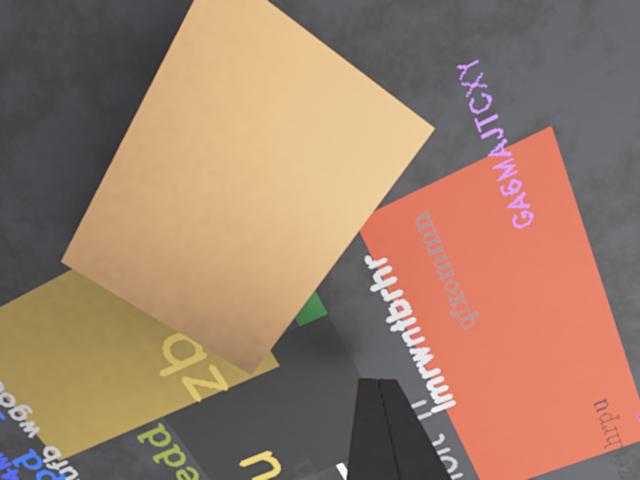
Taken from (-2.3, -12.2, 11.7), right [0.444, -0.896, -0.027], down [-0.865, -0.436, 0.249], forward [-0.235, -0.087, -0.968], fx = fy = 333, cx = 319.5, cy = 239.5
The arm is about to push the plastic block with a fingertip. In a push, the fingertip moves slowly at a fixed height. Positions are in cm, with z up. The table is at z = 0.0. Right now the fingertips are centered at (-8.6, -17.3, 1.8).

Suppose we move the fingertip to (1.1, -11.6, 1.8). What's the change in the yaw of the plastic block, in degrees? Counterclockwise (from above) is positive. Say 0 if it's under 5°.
29
